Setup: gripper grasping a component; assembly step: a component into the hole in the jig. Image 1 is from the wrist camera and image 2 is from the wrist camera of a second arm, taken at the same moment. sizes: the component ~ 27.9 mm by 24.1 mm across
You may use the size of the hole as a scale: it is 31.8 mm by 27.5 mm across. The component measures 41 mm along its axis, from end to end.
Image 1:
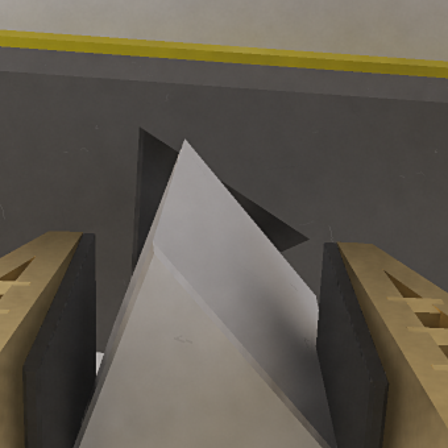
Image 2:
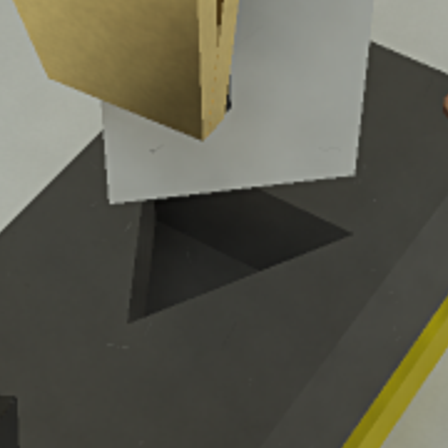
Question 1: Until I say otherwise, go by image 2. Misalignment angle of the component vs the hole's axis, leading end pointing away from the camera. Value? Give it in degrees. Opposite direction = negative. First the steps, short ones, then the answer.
If it were straight, the component would be seen about 45° from end-on
It's seen about 48° from end-on
Its back end leans 48 - 45 = 3° further from the camera, so its leading end points nearer to the camera
=> -3
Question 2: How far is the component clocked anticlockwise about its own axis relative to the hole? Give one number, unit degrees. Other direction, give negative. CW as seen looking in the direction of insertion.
-16
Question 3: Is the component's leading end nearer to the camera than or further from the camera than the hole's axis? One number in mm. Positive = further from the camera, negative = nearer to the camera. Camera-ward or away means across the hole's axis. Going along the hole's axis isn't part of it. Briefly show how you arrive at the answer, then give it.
Image 2: leading end at (220, 144), hole at (210, 228)
Image 1: leading end at (204, 253), hole at (192, 230)
Let g be the gap along the axis, d the offset away from image 2's camera, and s the offset to the right in image 2
s ≈ 1.4 mm
In image 2 it looks 9.6 mm out along the axis: 0.66 g + 0.75 d = 9.6
In image 1 it looks 1.8 mm across the axis (right is positive): -0.86 d - 0.52 s = 1.8
Solving: g = 17.9 mm, d = -2.9 mm
=> -2.9
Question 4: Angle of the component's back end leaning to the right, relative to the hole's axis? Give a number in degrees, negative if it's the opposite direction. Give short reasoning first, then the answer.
Leading end at (220, 144)
10 mm back along its center line: (221, 76)
If it were straight, that would be at (219, 79)
The difference has a component of 1.5 px to the right
At about 9.12 px/mm, that's 1.5 / 9.12 = 0.2 mm
Its back end leans asin(0.2 / 10) = 1° that way, so its leading end points to the left
=> +1
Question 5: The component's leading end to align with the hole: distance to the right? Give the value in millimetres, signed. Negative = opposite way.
-1.4
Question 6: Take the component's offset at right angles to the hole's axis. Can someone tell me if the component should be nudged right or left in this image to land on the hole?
It should be nudged left.
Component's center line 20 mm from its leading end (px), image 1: (196, 314)
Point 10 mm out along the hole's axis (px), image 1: (191, 252)
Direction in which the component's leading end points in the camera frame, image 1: [0.08, -0.28, 0.96]
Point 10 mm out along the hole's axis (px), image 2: (209, 173)
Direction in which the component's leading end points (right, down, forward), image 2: [-0.06, 0.64, 0.77]
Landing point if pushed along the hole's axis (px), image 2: (222, 245)
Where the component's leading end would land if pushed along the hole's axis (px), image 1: (204, 214)
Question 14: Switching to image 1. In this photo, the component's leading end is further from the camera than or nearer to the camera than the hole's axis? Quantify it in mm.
2.7 mm nearer
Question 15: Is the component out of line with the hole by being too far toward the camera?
Yes
